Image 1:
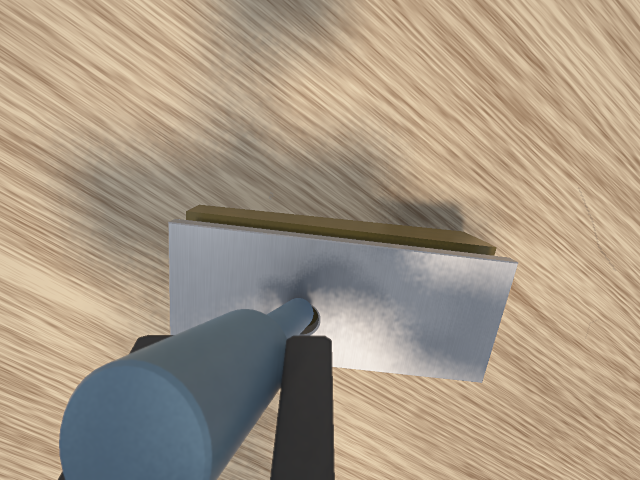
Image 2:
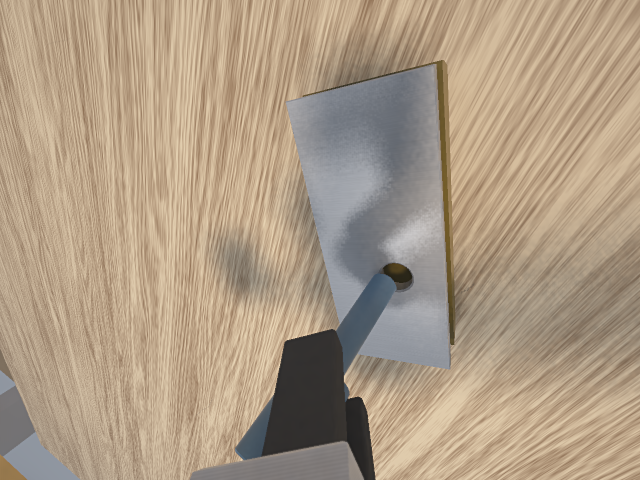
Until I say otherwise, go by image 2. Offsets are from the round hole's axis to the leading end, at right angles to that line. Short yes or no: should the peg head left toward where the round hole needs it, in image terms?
No
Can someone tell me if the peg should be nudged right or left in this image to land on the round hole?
It should be nudged right.
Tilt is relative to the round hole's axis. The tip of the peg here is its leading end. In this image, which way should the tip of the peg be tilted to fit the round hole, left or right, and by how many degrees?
Left, 9.5 degrees
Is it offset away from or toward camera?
Away
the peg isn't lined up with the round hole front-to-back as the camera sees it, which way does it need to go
forward, toward the camera
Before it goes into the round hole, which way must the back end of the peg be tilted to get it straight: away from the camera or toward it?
The back end must be tilted 16.8° toward the camera.
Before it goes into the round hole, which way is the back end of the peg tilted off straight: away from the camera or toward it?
The back end is tilted 16.8° away from the camera.
